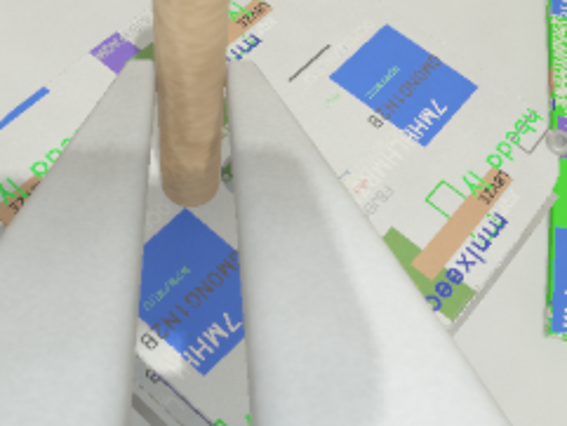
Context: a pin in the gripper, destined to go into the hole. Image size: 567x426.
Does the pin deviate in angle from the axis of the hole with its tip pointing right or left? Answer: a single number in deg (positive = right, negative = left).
0.0
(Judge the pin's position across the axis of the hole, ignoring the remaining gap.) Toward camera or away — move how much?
4 mm away from the camera.
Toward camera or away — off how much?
4 mm toward the camera.
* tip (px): x=190, y=181
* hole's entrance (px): x=250, y=174
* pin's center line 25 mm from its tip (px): x=190, y=114
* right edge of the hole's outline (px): x=279, y=175
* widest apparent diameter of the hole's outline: 58 px
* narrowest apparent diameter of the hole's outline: 49 px
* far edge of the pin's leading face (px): x=192, y=157
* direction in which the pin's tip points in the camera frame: [0.01, 0.58, 0.82]
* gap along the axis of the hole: 0.001 m
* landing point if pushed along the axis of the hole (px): x=190, y=185
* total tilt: 0.1 degrees
